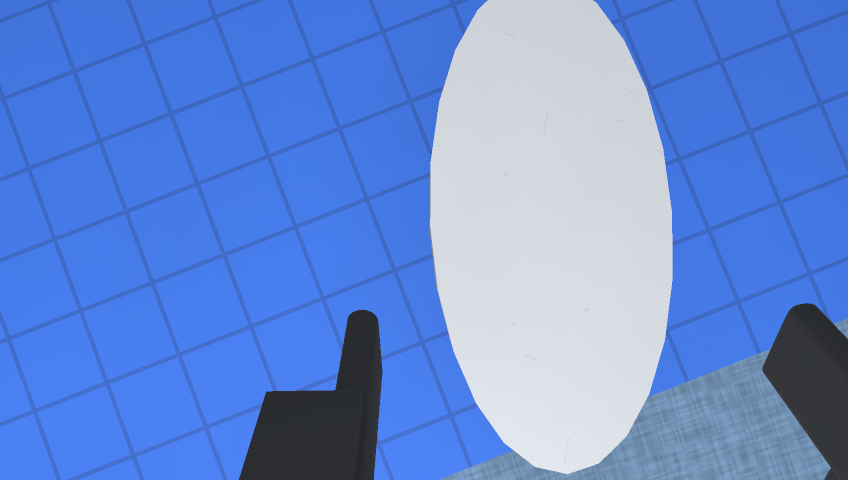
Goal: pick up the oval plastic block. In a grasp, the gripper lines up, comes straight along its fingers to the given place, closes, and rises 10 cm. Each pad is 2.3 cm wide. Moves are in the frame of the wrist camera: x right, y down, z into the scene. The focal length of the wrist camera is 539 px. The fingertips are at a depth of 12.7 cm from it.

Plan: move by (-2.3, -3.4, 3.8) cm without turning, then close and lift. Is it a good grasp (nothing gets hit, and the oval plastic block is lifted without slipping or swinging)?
No.

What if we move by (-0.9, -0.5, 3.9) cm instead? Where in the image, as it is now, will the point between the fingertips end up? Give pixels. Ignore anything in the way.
(509, 301)
